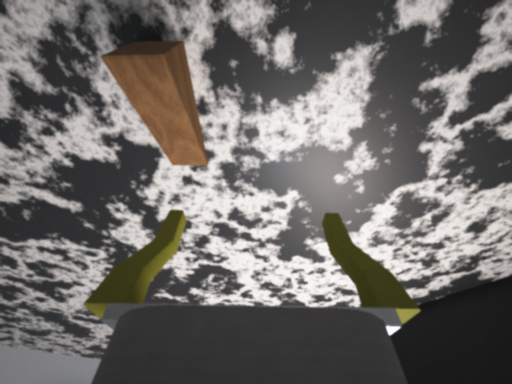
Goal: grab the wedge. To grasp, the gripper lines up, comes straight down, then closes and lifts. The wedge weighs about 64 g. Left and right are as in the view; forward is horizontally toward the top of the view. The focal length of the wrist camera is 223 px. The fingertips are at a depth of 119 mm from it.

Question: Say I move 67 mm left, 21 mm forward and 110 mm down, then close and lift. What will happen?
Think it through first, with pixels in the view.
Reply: Open fingertips: [132, 100] and [220, 102]
Their height above the table: 9 mm
Way in: clear.
The fingers overlap it by 25 mm from their tips.
Width at the pads: 37 mm
Once gripped, the pads press on it head-on.
Weight: about 64 g
Center of mass: [167, 102], 2 mm horizontally from the middle of where it's gripped
The pads can hold that.
Answer: It's held firmly, and lifts cleanly.
